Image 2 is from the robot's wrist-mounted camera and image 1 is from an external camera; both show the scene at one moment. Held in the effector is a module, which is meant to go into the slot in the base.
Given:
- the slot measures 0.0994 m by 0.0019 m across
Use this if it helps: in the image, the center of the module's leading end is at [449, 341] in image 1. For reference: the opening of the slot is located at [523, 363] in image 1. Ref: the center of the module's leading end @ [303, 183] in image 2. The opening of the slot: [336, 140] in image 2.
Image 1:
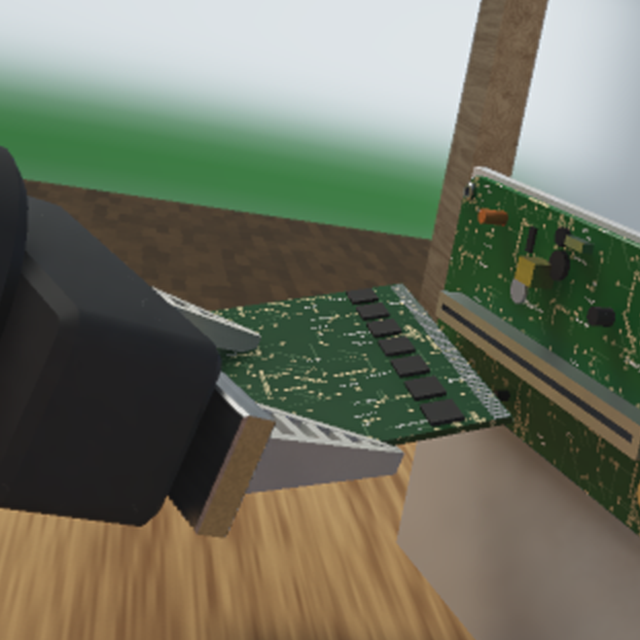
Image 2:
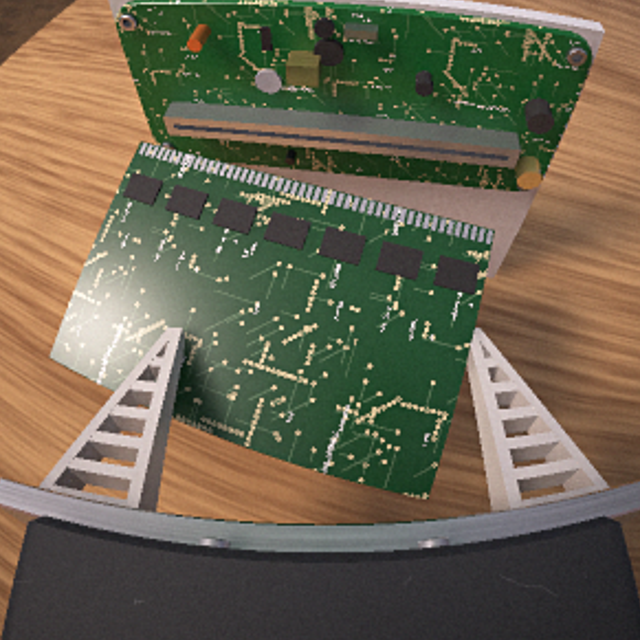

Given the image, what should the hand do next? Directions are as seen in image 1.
Tilt the module's back end 12° up in the image and 14° towards the camera, pivoting on its leading end. Shift the module 4 mm down in the image and 5 mm towards the camera. Then guide it straight in.
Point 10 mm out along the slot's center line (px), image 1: [489, 361]
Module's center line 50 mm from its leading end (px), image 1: [246, 375]
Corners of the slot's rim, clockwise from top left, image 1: [445, 305], [627, 431], [625, 439], [444, 311]
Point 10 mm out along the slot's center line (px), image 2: [331, 166]
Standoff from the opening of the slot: 19 mm
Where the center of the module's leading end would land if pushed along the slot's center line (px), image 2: [315, 131]
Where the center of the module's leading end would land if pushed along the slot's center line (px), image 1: [514, 345]
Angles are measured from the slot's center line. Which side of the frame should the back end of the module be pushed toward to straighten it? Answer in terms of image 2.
Right
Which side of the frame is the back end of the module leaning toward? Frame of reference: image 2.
Left
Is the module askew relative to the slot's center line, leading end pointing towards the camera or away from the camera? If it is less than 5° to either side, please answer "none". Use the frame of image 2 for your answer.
Towards
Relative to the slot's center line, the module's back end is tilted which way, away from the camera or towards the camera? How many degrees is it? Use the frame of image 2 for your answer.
Away, 17°
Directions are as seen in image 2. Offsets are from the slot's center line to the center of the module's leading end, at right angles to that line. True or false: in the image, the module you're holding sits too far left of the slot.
True
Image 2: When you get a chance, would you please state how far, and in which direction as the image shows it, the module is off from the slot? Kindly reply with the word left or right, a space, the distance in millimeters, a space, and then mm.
left 6 mm
